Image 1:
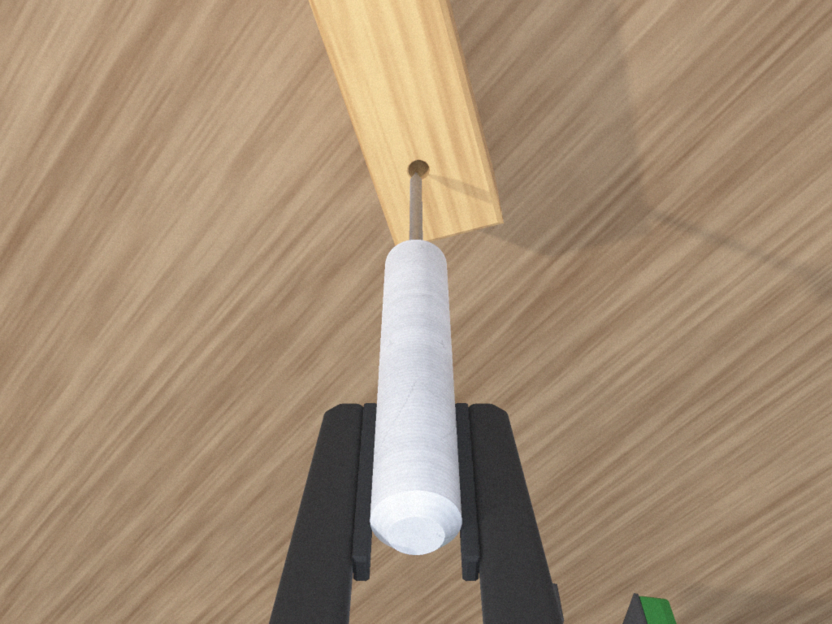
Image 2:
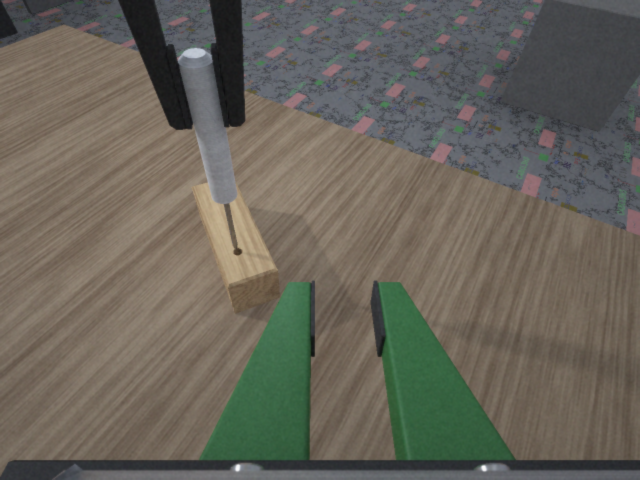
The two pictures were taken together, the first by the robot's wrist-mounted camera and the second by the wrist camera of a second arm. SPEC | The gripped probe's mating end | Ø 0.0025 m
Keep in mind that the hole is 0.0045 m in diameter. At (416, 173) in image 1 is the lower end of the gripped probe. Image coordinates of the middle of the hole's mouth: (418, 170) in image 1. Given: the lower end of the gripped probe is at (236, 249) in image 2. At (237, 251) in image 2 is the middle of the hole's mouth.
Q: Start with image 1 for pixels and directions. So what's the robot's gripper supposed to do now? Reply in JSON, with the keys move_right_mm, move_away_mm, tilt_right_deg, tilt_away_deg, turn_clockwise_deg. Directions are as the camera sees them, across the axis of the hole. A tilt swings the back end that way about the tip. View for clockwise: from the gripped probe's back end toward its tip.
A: {"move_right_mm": 0.6, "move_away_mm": 0.0, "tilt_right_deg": 0, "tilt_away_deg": 0, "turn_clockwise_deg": 0}
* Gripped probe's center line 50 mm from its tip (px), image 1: (416, 311)
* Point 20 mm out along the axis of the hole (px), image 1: (419, 216)
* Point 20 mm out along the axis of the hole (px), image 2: (232, 224)
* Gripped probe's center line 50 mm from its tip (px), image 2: (219, 169)
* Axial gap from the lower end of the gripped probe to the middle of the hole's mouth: 1 mm
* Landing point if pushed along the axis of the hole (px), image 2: (236, 251)
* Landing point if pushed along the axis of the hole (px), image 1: (415, 170)
